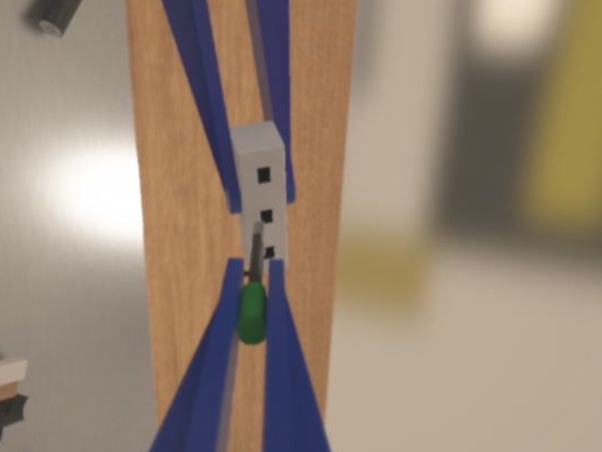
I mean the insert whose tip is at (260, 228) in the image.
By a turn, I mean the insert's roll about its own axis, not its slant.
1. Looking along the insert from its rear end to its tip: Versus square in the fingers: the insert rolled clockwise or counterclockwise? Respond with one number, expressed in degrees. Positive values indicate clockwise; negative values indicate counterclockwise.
-9
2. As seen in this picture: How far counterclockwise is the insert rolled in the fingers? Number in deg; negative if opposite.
9
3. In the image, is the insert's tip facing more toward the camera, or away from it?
Away
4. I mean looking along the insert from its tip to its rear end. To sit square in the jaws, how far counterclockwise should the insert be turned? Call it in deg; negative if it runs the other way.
9
